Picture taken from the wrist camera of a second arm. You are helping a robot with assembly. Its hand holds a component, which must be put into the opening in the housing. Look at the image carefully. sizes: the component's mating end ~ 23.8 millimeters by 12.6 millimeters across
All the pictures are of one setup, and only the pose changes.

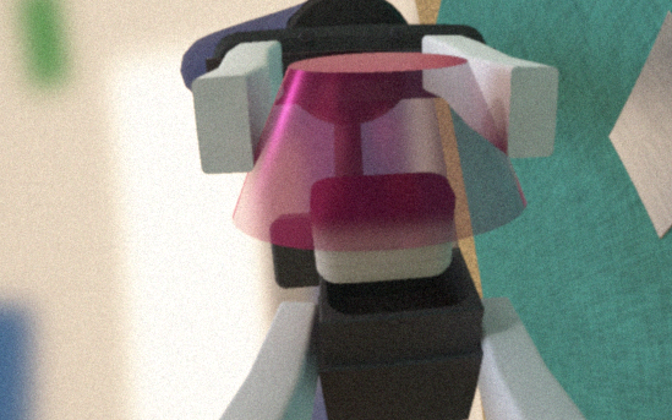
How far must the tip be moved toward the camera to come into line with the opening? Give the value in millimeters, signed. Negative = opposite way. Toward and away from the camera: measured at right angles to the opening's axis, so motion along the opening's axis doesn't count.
-0.5

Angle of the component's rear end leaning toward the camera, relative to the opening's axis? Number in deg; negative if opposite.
-2

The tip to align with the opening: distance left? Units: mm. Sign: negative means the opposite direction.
-2.6

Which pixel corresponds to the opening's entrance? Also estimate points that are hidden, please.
(396, 281)

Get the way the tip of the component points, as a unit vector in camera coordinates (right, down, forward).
[0.01, 0.90, 0.43]

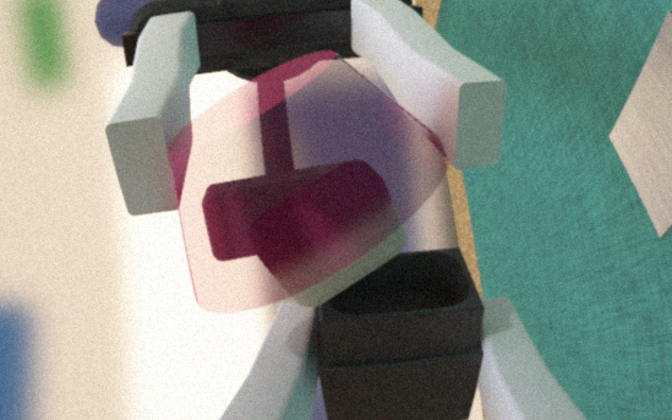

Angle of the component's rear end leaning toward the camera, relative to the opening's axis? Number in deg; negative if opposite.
+11

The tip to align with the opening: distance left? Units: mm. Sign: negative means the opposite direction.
-9.6

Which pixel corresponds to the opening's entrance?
(396, 281)

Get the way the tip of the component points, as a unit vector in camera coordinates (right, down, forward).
[0.30, 0.74, 0.60]

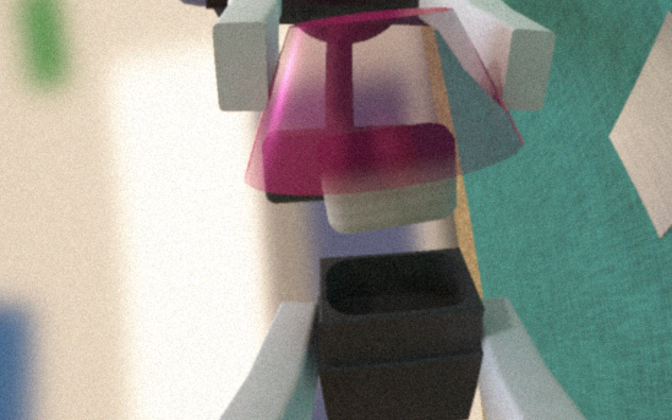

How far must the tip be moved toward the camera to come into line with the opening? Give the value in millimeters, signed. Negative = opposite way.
+6.9

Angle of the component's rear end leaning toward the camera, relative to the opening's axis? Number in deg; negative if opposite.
-2

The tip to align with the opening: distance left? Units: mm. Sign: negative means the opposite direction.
-1.2

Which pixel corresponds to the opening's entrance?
(396, 281)

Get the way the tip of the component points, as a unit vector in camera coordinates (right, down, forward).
[0.09, 0.90, 0.42]

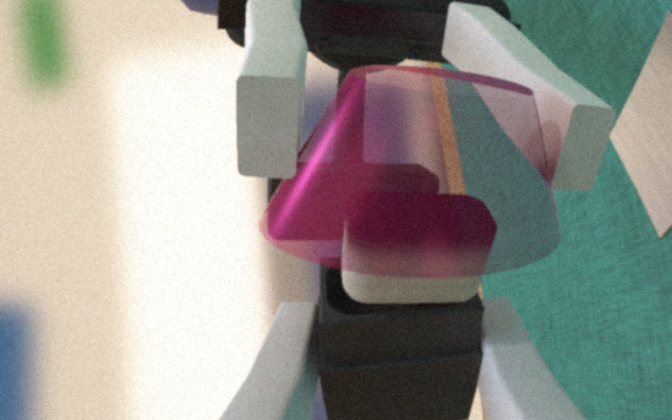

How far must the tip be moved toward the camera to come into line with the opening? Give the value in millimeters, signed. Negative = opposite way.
-4.7

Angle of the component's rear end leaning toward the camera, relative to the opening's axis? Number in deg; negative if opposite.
-1

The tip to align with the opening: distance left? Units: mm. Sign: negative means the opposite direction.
+2.3

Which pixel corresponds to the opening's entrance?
(396, 281)

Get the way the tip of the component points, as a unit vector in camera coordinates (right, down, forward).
[-0.12, 0.89, 0.45]

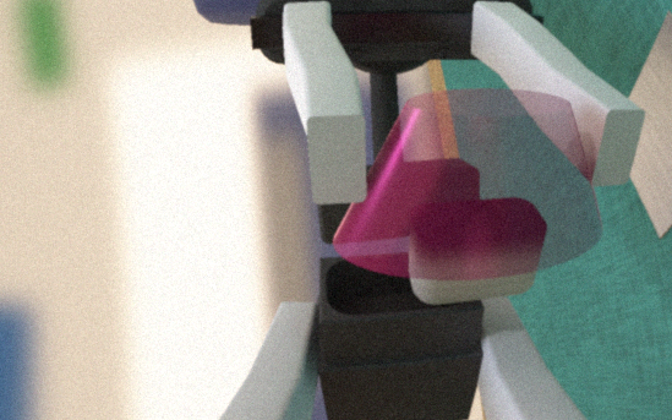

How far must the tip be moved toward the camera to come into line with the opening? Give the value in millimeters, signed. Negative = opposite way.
+2.4

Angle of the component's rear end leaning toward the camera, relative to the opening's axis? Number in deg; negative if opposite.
0

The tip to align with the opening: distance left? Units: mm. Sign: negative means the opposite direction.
+14.2

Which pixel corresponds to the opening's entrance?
(396, 281)

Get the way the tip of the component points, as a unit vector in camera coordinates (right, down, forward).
[-0.01, 0.89, 0.46]

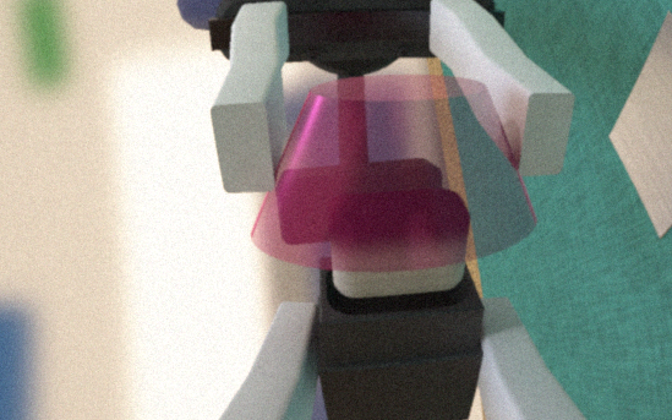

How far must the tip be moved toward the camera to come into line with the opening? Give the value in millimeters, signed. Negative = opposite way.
0.0

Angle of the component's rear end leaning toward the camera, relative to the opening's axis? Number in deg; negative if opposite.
0

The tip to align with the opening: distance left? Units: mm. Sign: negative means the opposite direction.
0.0

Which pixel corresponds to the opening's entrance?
(396, 281)

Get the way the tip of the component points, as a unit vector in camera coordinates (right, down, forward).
[-0.01, 0.89, 0.46]

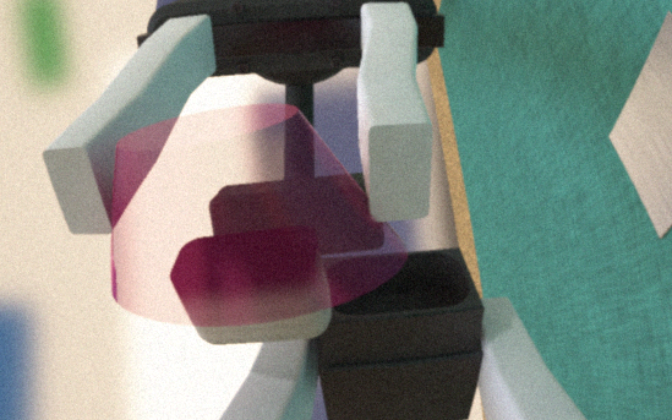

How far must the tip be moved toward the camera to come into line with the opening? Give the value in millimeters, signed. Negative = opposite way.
-7.6

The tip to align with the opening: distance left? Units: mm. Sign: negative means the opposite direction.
-24.6

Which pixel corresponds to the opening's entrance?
(396, 281)

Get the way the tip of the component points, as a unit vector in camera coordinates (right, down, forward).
[0.10, 0.88, 0.47]

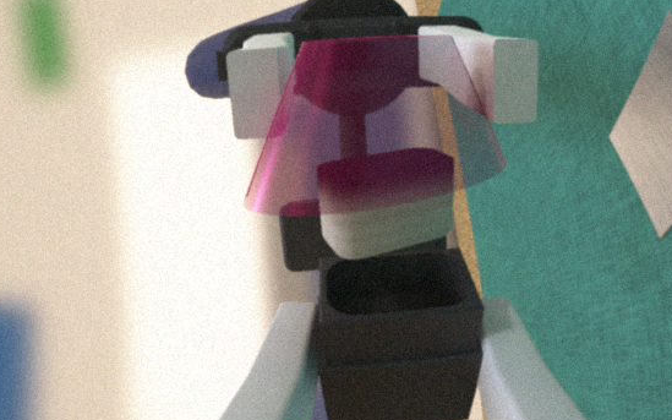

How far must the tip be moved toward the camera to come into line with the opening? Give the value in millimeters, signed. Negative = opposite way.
+3.8

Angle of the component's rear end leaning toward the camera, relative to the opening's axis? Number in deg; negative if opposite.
-11

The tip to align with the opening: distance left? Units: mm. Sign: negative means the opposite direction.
-1.6

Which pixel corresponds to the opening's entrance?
(396, 281)

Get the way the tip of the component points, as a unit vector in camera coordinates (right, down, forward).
[0.03, 0.96, 0.29]
